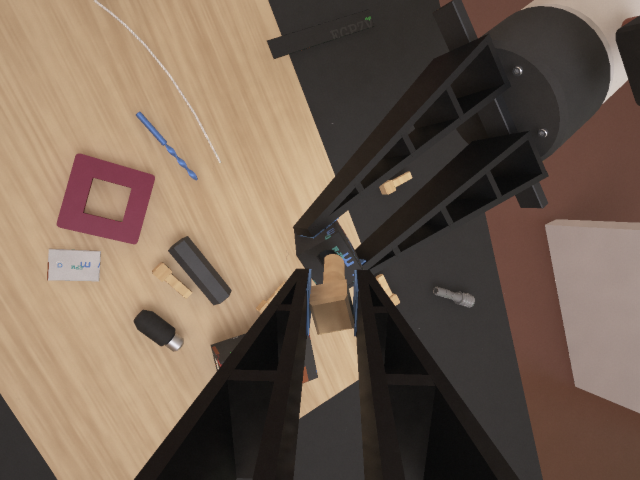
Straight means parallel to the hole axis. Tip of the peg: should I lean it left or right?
Left.
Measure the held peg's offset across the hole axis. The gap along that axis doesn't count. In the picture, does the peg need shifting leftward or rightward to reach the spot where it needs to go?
It needs shifting leftward.
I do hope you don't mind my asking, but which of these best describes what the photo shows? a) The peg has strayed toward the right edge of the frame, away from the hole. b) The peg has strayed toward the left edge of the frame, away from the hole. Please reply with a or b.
a
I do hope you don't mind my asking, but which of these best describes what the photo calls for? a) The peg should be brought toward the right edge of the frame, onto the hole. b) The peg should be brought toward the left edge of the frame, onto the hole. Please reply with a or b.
b
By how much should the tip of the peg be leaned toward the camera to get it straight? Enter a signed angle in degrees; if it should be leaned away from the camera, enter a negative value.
-2°
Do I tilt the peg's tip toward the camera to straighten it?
No.
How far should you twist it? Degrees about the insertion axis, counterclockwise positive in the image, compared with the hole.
+18
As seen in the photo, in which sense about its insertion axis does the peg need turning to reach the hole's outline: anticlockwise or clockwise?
anticlockwise
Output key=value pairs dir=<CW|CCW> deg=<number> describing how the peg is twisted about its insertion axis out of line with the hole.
dir=CW deg=18
